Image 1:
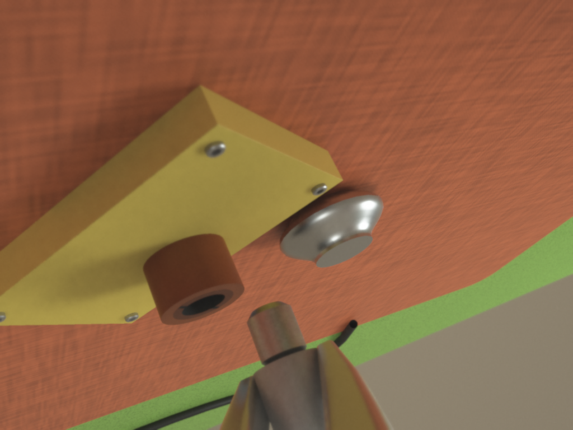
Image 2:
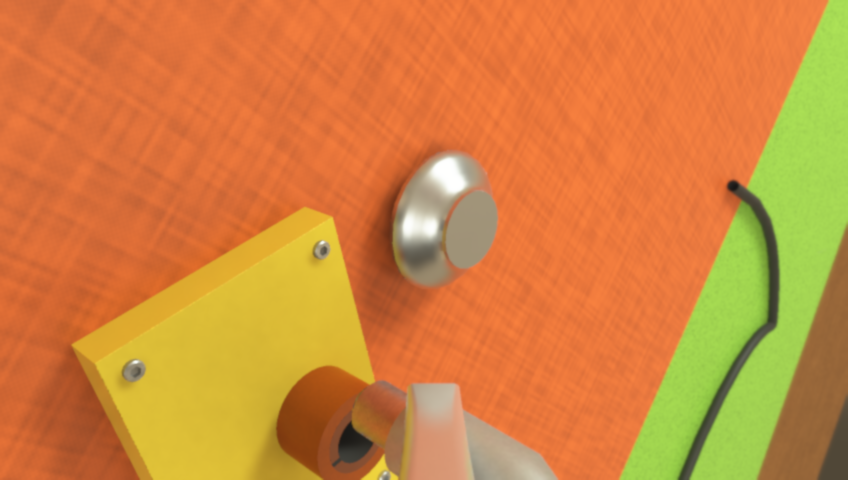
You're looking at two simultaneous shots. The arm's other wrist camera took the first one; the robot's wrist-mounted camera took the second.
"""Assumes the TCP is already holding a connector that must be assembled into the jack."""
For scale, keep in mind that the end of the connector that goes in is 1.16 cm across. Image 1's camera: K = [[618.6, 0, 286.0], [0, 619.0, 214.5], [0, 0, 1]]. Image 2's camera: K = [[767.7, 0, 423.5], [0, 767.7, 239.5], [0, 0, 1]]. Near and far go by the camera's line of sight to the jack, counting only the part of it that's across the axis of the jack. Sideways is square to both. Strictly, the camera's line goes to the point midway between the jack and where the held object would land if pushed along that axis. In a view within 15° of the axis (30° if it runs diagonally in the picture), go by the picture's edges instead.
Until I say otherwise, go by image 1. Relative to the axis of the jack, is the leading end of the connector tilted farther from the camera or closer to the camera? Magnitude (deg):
Closer, 1°
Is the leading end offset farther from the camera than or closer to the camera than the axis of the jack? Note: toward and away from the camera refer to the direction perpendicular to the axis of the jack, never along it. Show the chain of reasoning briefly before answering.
Image 1: leading end at (266, 308), jack at (203, 304)
Image 2: leading end at (367, 403), jack at (358, 438)
Let g be the gap along the axis, d the offset away from image 1's camera, and s the offset to the right in image 1
s ≈ 14.4 mm
In image 1 it looks 6.6 mm out along the axis: 0.96 g + 0.29 d - 0.01 s = 6.6
In image 2 it looks -6.9 mm across the axis (down is positive): -0.51 d - 0.86 s = -6.9
Solving: g = 10.3 mm, d = -10.8 mm
Answer: Closer
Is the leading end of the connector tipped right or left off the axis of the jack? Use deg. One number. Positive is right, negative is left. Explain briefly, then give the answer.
Leading end at (266, 308)
30 mm back along its center line: (312, 428)
If it were straight, that would be at (317, 426)
The difference has a component of 5.7 px left
At about 4.39 px/mm, that's 5.7 / 4.39 = 1.3 mm
Its rear end leans asin(1.3 / 30) = 2° that way, so its leading end points right
Answer: 2
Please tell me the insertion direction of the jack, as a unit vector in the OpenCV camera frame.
[-0.40, -0.84, 0.37]
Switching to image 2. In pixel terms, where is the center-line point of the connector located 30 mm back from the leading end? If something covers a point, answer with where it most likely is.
(479, 474)
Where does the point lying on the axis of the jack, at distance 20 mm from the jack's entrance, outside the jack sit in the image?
(421, 478)
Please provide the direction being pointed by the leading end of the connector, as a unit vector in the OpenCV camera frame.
[-0.72, -0.30, 0.63]
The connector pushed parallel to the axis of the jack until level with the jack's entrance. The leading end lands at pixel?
(334, 383)
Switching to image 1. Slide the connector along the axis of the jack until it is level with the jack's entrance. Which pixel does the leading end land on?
(250, 271)
